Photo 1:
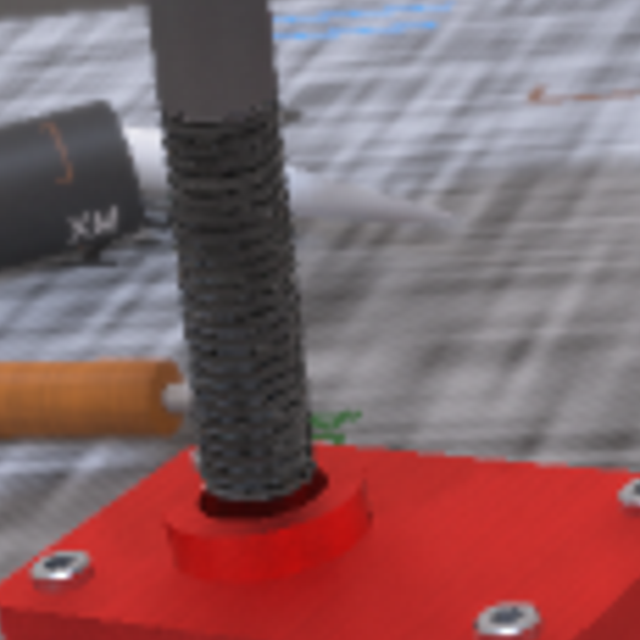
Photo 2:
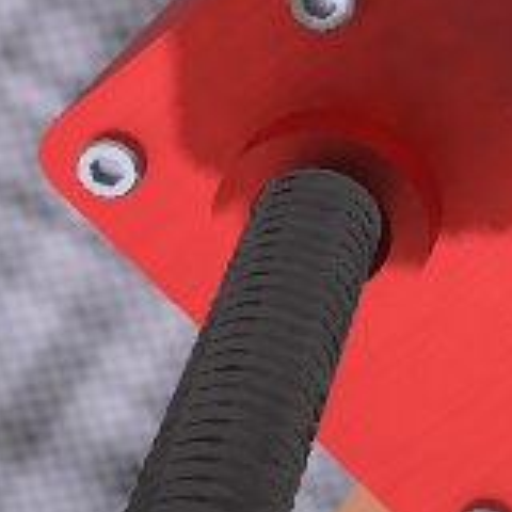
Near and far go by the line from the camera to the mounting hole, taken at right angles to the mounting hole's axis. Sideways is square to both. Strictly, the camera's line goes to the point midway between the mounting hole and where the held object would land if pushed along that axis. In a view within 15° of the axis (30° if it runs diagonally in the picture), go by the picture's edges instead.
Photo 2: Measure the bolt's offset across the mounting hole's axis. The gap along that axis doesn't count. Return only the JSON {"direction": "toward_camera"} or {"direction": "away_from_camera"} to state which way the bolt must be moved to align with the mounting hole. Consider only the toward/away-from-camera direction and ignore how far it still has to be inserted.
{"direction": "away_from_camera"}

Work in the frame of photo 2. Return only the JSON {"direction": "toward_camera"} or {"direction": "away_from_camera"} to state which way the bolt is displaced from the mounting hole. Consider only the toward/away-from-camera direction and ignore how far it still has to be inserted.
{"direction": "toward_camera"}

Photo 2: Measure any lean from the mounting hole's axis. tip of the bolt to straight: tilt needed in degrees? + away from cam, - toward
+6°

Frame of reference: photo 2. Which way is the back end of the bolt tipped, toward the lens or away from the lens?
Away from the lens

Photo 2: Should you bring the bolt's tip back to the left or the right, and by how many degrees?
The right, 7°

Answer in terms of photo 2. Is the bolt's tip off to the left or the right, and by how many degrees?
The left, 7°
